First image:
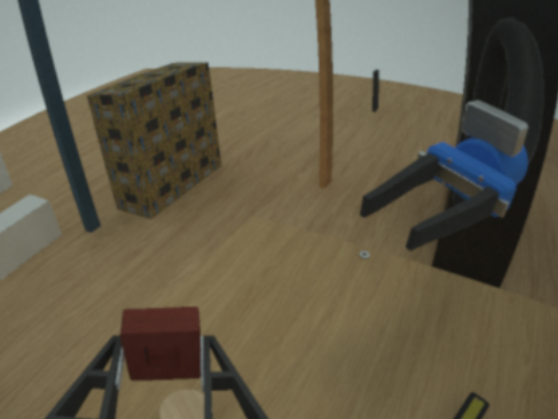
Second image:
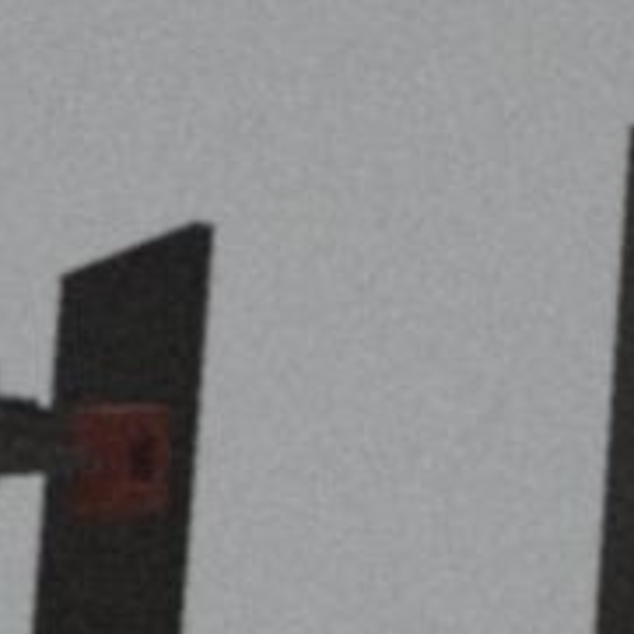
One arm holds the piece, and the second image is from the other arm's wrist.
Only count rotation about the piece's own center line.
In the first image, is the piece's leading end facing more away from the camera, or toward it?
Away
